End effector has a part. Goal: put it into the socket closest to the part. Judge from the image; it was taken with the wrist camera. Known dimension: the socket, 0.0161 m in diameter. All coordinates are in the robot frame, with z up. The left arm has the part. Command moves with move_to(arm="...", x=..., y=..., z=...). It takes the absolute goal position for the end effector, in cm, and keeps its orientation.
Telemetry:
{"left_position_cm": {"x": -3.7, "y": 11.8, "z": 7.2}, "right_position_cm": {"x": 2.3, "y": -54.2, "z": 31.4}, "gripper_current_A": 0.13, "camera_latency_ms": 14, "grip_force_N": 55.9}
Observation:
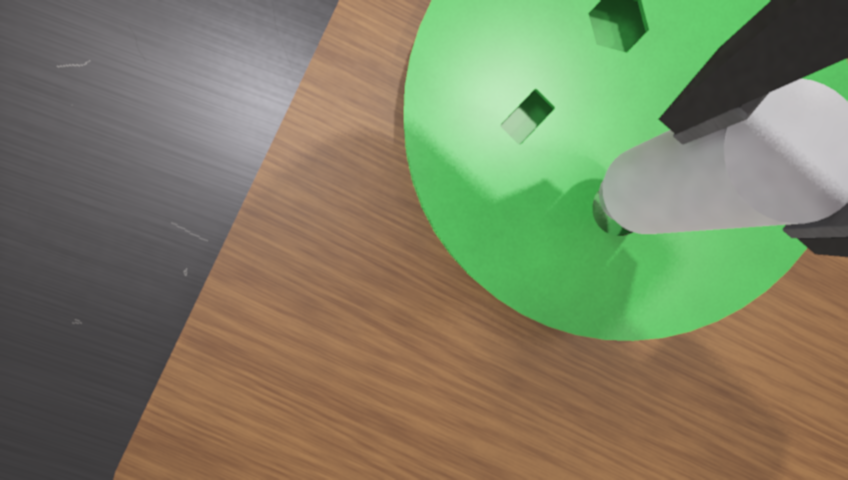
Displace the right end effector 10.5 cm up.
move_to(arm="right", x=2.3, y=-54.2, z=41.9)
